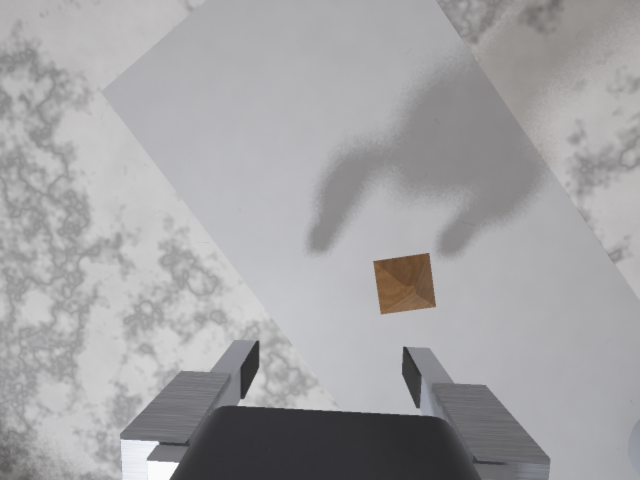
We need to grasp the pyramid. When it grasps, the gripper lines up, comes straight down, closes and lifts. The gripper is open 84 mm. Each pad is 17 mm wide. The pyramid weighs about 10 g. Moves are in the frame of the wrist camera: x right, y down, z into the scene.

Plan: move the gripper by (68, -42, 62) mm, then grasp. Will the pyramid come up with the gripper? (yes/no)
no

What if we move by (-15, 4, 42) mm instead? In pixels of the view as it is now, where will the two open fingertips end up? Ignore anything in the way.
(251, 336) and (365, 341)

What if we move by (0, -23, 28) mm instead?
(268, 303) and (390, 308)
